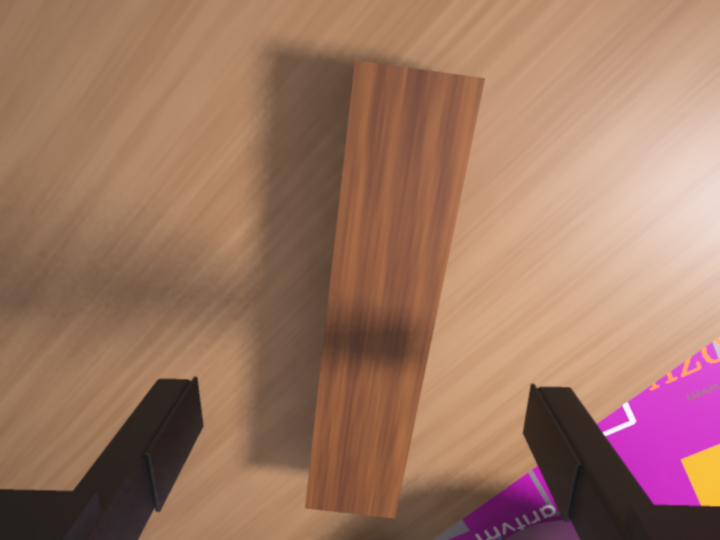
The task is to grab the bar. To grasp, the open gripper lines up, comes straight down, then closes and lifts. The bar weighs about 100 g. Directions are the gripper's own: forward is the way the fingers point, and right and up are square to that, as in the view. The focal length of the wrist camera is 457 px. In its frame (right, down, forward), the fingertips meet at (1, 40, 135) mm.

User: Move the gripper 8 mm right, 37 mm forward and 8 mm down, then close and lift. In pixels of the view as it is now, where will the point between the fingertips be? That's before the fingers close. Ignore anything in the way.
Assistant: (384, 361)

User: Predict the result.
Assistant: It's held firmly, and lifts cleanly.
